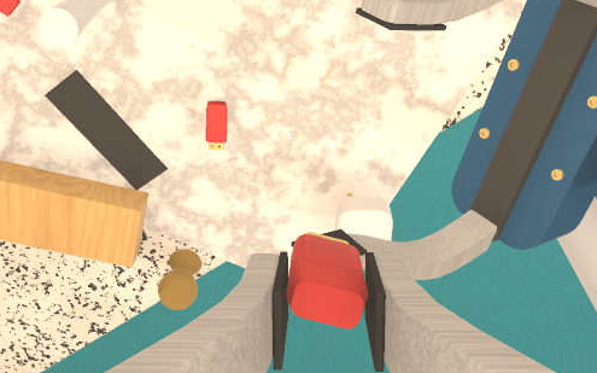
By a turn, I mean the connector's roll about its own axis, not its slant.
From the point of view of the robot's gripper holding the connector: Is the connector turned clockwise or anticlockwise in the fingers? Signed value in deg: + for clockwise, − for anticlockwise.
15
